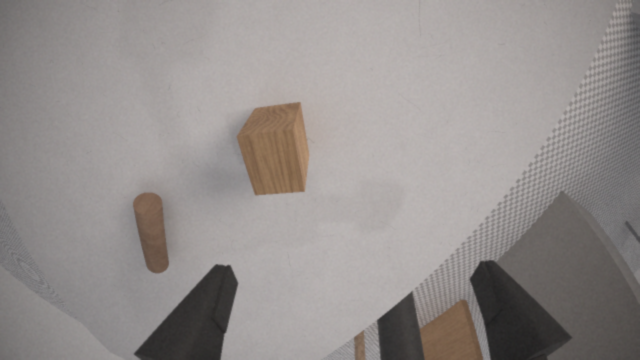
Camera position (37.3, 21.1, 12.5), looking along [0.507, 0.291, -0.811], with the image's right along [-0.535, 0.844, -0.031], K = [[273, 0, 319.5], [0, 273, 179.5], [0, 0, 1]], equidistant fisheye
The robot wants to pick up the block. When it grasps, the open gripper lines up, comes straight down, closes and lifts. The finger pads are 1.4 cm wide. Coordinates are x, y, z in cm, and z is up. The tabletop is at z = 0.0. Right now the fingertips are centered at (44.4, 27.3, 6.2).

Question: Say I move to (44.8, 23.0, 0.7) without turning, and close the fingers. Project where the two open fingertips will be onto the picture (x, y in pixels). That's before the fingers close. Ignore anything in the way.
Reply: (190, 162) and (380, 161)

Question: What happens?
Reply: It's held firmly, and lifts cleanly.

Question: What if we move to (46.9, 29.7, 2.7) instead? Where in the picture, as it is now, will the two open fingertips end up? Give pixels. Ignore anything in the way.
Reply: (273, 258) and (444, 256)

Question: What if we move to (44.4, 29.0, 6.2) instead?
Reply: (271, 288) and (491, 278)

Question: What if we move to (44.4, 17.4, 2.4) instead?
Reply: (96, 128) and (283, 111)

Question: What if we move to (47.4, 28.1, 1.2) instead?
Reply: (250, 234) and (417, 234)

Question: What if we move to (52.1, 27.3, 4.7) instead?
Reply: (205, 303) and (364, 312)

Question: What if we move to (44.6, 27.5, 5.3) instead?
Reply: (243, 261) and (467, 258)

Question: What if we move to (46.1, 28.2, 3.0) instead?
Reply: (253, 245) and (440, 244)

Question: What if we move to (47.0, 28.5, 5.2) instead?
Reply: (245, 287) and (442, 285)
